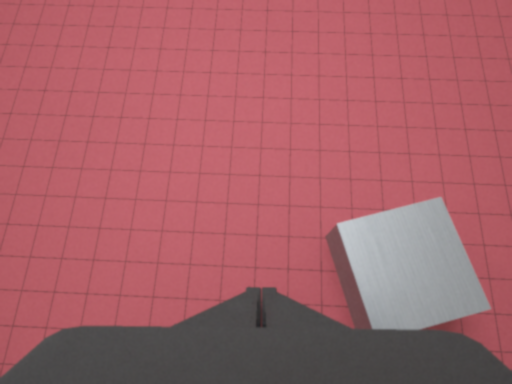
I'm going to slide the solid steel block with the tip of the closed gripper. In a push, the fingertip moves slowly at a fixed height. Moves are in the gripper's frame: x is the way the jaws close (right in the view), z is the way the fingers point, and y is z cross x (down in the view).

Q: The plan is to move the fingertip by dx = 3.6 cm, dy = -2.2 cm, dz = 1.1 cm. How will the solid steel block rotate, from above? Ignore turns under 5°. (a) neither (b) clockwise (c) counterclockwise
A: b
